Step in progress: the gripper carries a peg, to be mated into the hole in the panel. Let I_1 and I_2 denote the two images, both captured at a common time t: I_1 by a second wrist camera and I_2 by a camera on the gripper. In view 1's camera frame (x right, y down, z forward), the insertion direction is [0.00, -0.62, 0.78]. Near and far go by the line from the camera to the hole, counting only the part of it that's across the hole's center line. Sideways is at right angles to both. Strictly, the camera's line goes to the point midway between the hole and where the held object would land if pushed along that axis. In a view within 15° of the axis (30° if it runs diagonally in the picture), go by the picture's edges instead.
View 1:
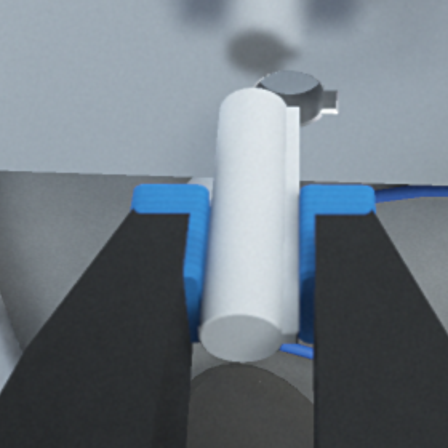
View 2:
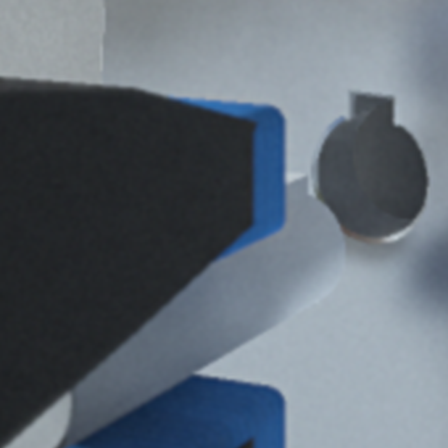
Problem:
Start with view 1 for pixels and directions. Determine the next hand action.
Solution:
Turn the peg 2 degrees clockwise, as seen from its back end. Shift the peg 5.5 mm right and 3.8 mm farther from the camera. Then slide it straight in.

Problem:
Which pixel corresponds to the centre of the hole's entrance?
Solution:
[289, 100]

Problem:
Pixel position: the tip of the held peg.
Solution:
[253, 112]

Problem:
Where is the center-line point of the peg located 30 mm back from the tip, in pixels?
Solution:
[245, 272]

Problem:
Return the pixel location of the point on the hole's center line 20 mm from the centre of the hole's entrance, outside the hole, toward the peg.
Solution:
[287, 193]

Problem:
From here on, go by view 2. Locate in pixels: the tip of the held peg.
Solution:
[297, 246]

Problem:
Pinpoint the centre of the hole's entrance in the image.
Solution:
[369, 176]

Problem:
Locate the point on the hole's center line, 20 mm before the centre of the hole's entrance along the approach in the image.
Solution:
[260, 228]

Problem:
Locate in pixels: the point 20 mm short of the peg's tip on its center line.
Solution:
[174, 309]

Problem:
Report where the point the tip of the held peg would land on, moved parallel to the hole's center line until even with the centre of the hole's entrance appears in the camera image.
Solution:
[333, 228]

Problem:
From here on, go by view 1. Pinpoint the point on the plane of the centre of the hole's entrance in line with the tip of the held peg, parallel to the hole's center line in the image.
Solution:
[255, 81]

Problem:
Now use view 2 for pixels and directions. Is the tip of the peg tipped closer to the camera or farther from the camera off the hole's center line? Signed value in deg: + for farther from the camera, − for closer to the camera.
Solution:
0
